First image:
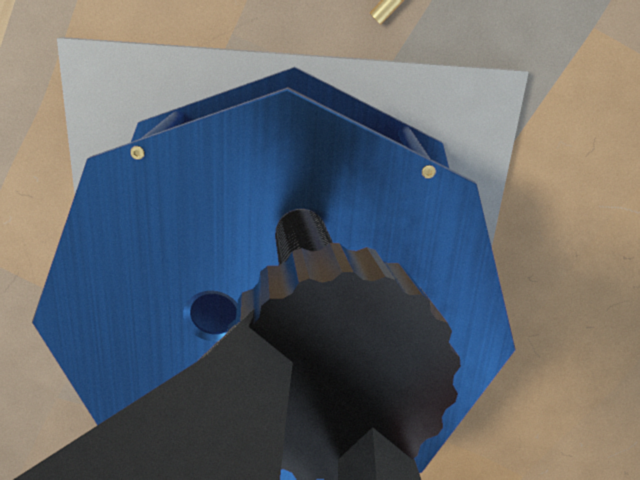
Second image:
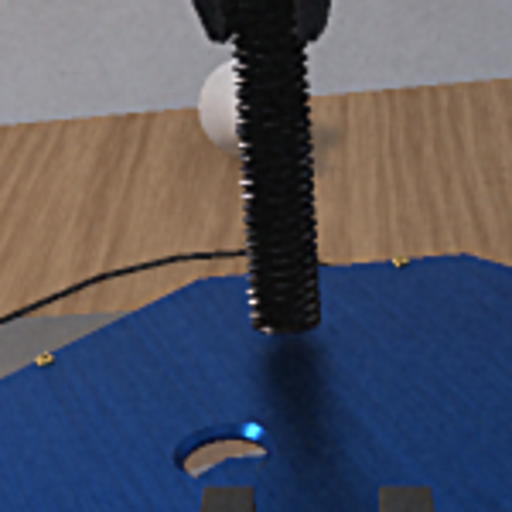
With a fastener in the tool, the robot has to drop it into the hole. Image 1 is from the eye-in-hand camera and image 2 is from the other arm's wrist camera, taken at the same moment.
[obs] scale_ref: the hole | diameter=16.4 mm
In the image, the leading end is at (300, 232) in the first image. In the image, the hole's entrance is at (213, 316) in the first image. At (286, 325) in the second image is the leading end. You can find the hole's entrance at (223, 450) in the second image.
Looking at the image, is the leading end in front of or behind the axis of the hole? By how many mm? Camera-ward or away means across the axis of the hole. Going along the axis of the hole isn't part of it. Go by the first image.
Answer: 39.1 mm in front
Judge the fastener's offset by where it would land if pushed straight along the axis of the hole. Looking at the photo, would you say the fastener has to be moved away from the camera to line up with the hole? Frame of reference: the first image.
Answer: Yes
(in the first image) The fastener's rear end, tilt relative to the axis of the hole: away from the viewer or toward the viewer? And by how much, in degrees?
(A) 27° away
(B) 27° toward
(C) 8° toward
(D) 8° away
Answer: C
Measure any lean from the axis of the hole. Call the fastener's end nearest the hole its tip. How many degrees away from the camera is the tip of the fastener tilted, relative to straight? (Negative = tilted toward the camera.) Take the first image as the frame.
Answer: 8°
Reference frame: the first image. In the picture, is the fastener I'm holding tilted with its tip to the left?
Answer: Yes
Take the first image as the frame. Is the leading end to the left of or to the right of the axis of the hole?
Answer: Right
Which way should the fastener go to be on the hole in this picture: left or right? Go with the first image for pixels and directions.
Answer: left
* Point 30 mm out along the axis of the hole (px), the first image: (195, 370)
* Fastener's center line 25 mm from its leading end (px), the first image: (307, 257)
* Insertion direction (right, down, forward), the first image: [0.00, -0.40, 0.92]
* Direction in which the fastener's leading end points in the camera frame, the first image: [-0.11, -0.29, 0.95]
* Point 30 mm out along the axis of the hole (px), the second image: (202, 311)
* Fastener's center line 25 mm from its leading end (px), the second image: (279, 210)
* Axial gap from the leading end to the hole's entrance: 4.0 mm
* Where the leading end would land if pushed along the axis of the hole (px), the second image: (288, 341)
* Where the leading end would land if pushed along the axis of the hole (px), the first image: (300, 227)
